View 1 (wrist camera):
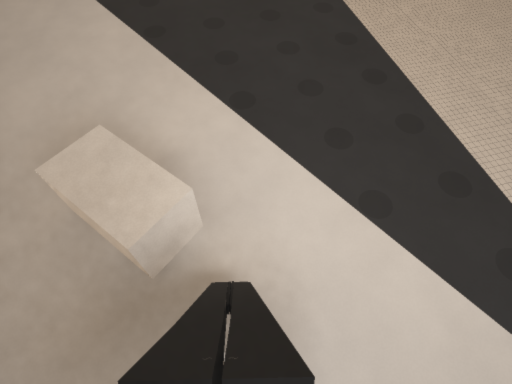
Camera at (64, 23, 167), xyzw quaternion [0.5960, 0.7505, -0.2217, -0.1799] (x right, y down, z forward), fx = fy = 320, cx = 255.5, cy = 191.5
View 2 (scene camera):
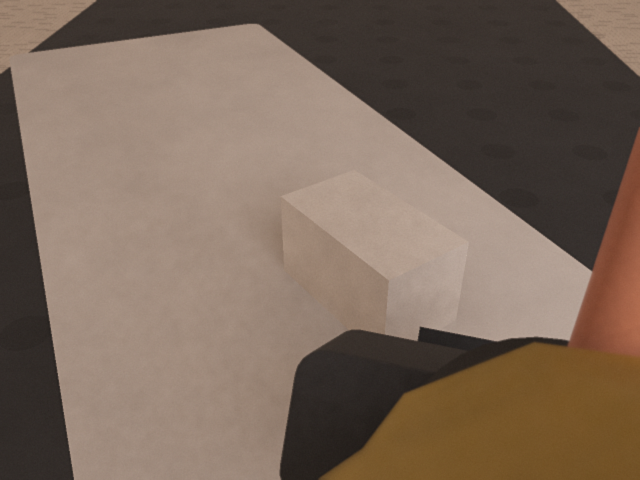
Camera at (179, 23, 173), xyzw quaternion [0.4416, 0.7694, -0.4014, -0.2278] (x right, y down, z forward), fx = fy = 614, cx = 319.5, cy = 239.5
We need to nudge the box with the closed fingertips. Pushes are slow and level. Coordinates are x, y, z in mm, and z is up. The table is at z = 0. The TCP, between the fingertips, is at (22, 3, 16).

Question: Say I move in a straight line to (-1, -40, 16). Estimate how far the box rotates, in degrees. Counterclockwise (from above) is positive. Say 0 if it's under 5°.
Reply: 0
